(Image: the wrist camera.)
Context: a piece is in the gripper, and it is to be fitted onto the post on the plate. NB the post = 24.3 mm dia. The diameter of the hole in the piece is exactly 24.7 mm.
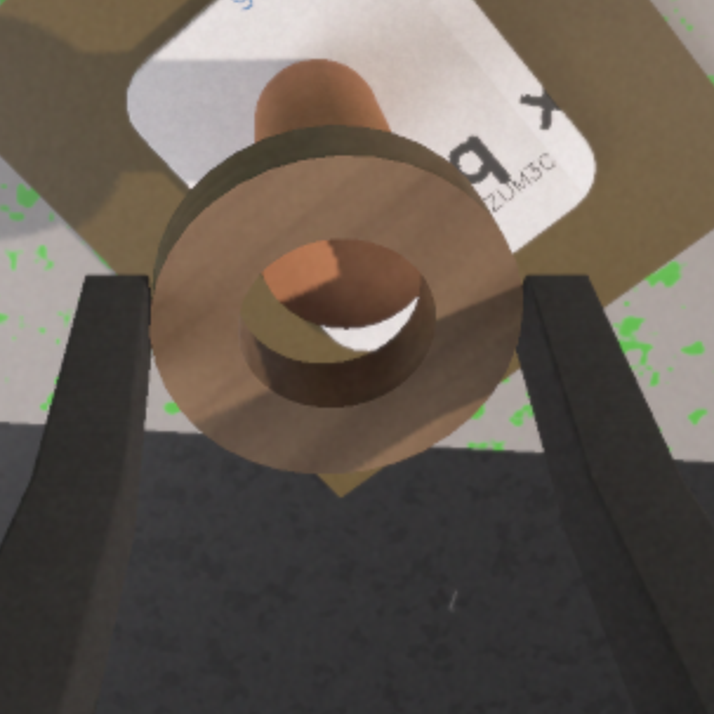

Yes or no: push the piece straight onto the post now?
No. Tilt the piece's tail end 6.1° closer to the camera, pivoting on its leading end. Move the piece 3.6 mm right and 2.8 mm closer to the camera. Then slide it straight on.
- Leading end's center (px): [328, 285]
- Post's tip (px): [348, 249]
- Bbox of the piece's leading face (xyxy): [154, 124, 501, 425]
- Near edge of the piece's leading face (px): [294, 128]
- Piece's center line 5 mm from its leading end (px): [332, 306]
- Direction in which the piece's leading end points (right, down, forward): [-0.04, -0.40, 0.91]
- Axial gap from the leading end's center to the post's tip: 4.1 mm
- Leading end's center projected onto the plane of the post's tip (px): [325, 272]
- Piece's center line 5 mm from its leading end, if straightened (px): [331, 302]
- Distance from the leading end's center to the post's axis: 4.6 mm
